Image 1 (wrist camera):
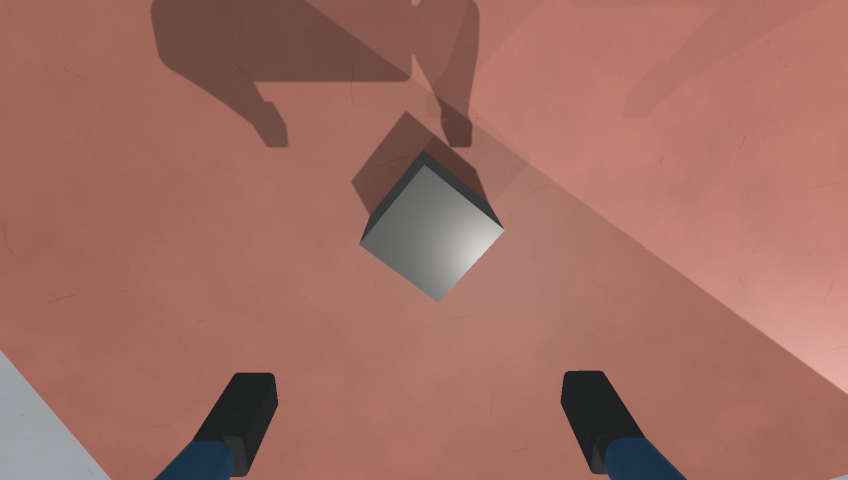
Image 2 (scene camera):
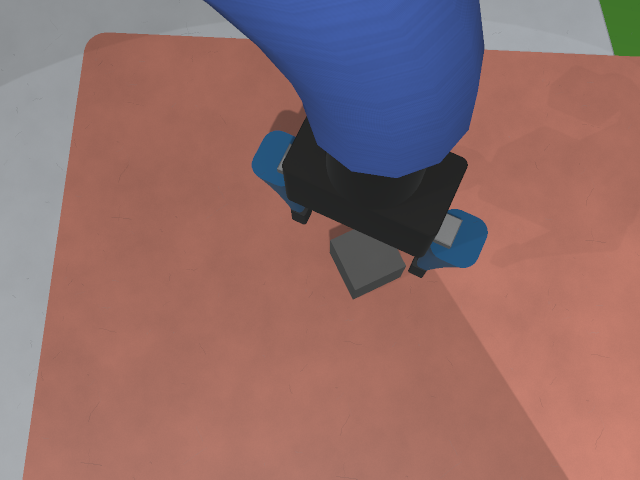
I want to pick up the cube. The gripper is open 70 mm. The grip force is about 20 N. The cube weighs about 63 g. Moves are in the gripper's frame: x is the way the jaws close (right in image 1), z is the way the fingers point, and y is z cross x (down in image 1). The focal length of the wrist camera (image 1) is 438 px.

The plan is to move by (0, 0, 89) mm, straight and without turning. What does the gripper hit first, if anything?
Nothing
